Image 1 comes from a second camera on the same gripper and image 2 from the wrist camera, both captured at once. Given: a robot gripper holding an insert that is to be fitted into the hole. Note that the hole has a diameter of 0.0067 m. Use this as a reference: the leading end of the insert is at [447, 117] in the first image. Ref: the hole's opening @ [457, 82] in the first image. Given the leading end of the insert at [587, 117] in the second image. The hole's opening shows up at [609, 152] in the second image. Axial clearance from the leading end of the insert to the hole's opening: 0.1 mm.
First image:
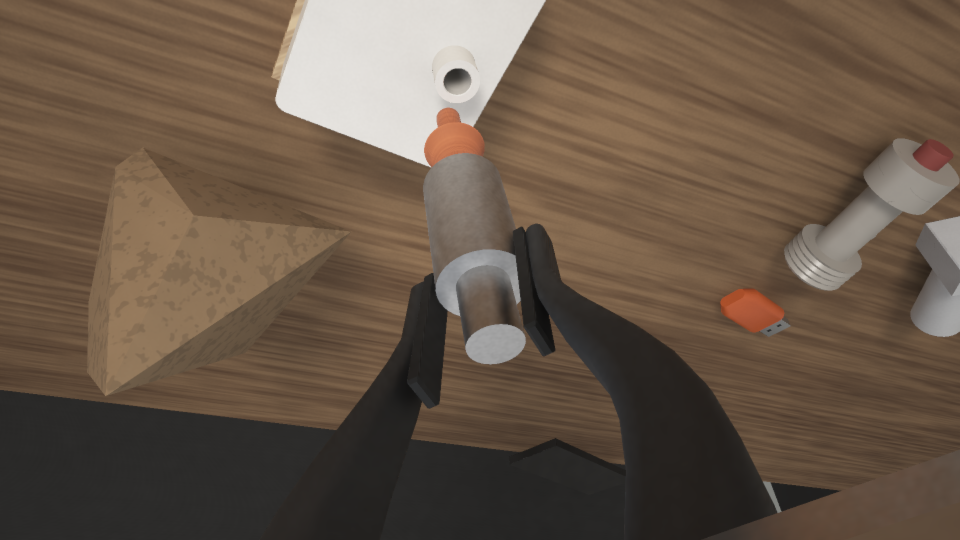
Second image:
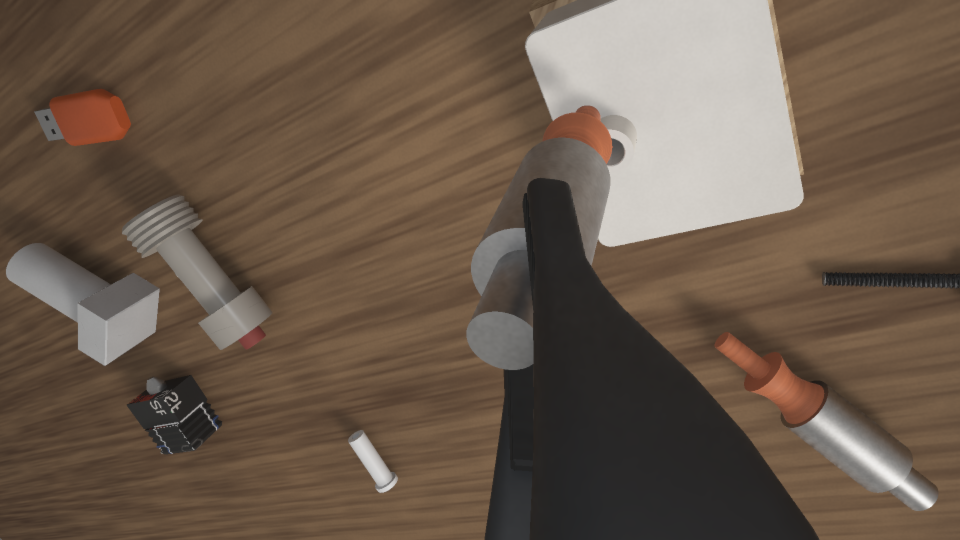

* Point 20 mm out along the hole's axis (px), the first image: [468, 123]
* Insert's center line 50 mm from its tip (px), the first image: [474, 246]
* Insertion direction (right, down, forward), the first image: [-0.14, -0.67, 0.73]
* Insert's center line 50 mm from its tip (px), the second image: [542, 237]
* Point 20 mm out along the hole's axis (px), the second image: [598, 194]
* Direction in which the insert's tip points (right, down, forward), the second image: [0.28, -0.58, 0.77]
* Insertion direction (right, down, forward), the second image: [0.28, -0.58, 0.77]
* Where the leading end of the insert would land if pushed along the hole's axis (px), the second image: [587, 117]
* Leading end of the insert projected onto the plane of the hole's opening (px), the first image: [447, 117]

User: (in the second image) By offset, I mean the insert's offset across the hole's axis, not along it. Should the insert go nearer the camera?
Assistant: No

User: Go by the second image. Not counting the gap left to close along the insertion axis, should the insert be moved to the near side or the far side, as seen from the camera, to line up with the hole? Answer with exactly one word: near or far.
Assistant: far

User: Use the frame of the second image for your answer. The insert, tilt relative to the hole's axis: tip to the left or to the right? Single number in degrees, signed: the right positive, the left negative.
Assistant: 0

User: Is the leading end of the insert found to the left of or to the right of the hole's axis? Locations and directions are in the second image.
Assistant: Left

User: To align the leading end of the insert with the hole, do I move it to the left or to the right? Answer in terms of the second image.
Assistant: Right

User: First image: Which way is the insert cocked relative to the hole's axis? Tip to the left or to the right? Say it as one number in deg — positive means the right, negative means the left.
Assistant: 0
